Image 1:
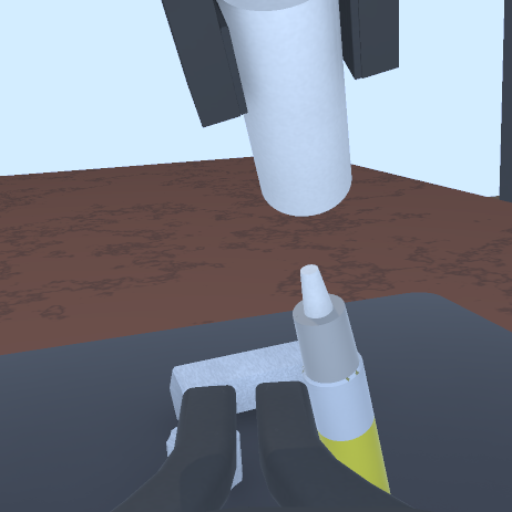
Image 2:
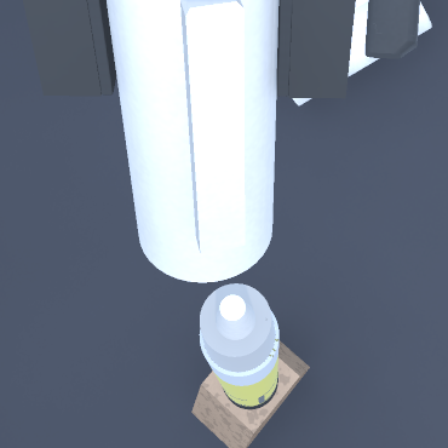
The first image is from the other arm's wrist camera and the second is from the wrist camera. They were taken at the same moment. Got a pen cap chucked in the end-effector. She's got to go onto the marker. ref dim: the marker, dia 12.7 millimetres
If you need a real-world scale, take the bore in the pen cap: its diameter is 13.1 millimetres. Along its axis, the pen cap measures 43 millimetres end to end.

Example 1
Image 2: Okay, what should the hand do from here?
Swing the pen cap's tail end 24° toward the bottom of the picture, pivoting on its leading end. Shift the pen cap 3 mm to the right and 6 mm toward the bottom of the picture. Then guide it straight on.
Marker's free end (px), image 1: (309, 269)
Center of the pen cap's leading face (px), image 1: (306, 181)
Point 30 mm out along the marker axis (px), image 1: (276, 135)
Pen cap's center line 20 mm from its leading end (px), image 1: (293, 99)
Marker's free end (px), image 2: (232, 307)
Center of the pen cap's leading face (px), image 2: (206, 228)
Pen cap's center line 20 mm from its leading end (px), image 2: (199, 112)
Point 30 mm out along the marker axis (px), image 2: (221, 260)
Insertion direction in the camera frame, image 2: [-0.01, 0.40, 0.91]
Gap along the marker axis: 22 mm
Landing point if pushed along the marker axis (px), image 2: (216, 268)
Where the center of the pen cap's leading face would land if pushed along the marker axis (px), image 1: (328, 280)
